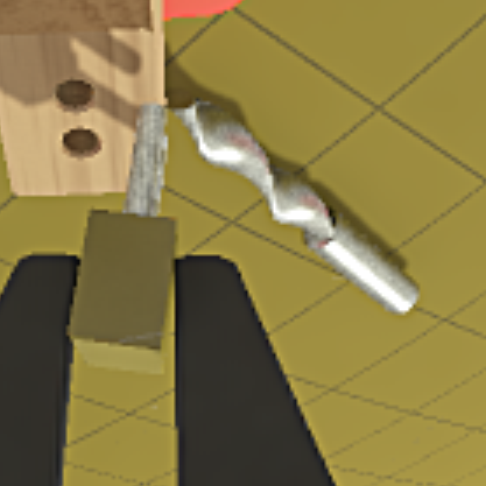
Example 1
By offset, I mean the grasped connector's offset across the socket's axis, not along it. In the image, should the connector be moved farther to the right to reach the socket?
No
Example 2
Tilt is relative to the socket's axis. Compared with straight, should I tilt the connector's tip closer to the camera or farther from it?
Farther from the camera.
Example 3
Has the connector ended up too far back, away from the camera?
No
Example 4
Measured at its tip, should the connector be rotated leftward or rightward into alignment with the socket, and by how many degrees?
Leftward, 11°
